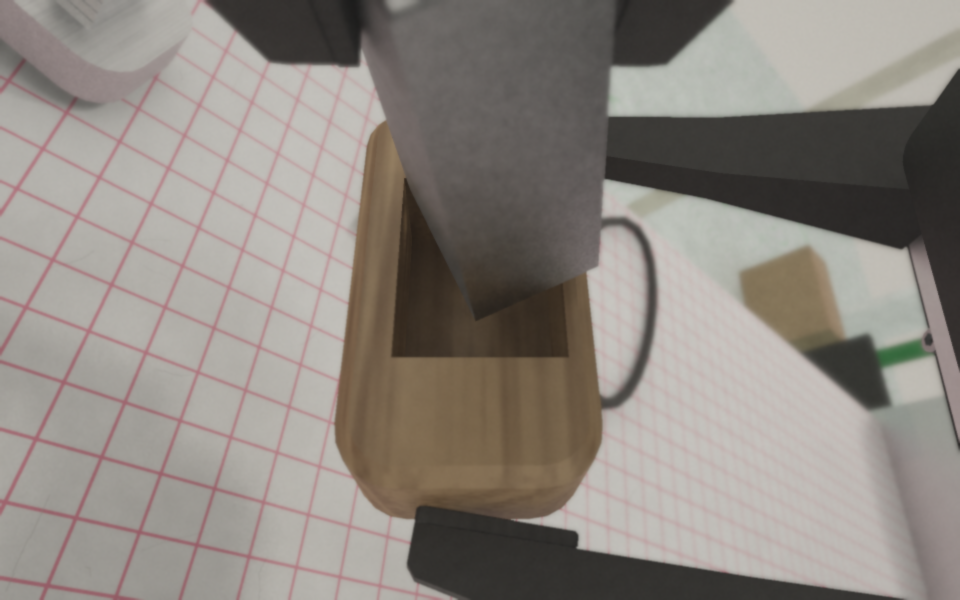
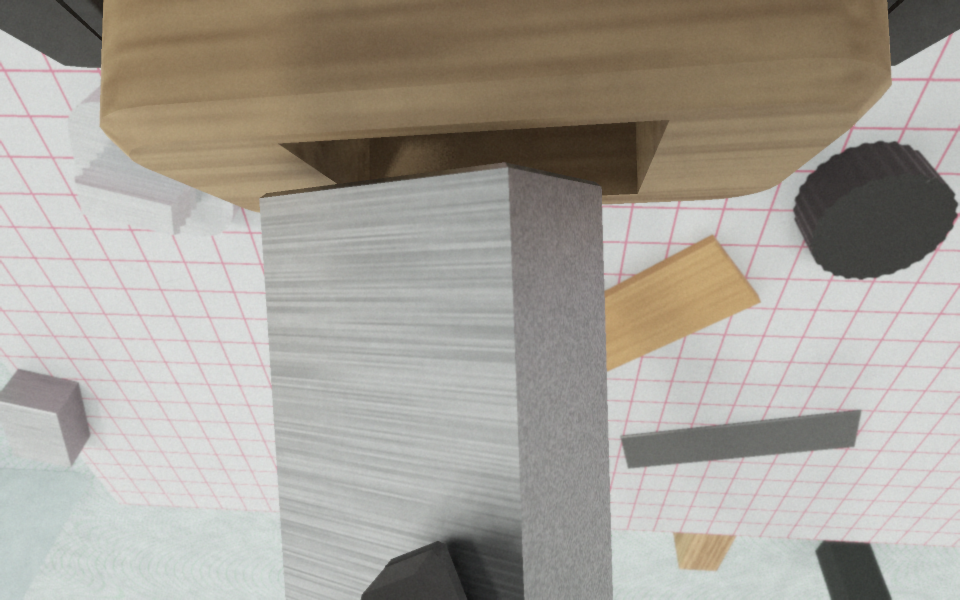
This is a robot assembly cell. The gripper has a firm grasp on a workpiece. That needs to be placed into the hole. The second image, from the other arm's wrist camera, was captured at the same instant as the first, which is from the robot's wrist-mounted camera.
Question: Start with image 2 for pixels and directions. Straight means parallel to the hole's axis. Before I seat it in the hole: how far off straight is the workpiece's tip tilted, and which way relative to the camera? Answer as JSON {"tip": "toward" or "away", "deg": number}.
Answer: {"tip": "toward", "deg": 8}

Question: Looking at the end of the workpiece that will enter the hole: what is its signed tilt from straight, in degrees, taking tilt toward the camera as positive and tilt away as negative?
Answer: 8°

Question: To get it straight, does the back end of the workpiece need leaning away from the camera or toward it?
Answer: Toward the camera

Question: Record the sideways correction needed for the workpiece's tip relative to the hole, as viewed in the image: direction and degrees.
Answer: Right, 2°

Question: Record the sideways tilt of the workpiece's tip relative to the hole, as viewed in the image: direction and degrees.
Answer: Left, 2°

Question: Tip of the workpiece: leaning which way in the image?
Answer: Left

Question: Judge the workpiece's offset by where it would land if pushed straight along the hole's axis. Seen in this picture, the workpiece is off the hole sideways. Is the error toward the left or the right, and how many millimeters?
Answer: Toward the left, 4.7 mm

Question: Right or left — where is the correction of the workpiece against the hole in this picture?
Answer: Right

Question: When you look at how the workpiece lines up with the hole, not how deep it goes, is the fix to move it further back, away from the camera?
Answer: Yes

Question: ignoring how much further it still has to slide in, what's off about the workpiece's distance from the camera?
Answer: it's too close
